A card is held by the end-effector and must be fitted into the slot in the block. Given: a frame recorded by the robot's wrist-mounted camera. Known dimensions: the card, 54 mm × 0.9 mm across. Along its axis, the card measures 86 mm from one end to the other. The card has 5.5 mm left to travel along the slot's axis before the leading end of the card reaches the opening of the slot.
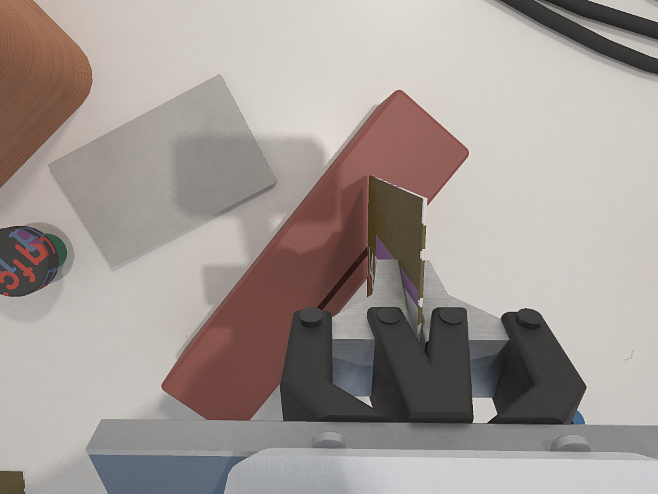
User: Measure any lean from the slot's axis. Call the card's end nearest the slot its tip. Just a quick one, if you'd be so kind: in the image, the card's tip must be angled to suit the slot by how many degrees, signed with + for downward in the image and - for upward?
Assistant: +3°
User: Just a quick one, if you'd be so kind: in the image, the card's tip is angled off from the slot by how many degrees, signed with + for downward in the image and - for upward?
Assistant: -3°
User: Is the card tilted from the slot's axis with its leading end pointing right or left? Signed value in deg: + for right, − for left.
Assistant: 2
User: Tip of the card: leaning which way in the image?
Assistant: Right
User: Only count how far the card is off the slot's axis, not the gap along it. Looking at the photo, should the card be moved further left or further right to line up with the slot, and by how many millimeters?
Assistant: Further left, 13.4 mm
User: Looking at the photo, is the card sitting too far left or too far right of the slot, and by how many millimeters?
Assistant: Too far right, 13.4 mm
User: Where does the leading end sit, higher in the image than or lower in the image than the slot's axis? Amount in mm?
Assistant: higher, 20.4 mm
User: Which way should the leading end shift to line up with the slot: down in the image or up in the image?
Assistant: down
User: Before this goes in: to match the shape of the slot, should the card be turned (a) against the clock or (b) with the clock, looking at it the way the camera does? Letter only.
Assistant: b
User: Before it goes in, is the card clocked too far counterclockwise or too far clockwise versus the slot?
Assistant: counterclockwise
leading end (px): (368, 244)
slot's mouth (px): (333, 291)
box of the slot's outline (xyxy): [289, 237, 378, 344]
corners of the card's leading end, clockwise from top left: (368, 178), (371, 178), (368, 306), (366, 306)
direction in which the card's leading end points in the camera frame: [-0.03, -0.21, 0.98]
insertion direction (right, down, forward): [-0.07, -0.17, 0.98]
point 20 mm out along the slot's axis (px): (337, 306)
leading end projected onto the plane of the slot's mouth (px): (366, 242)
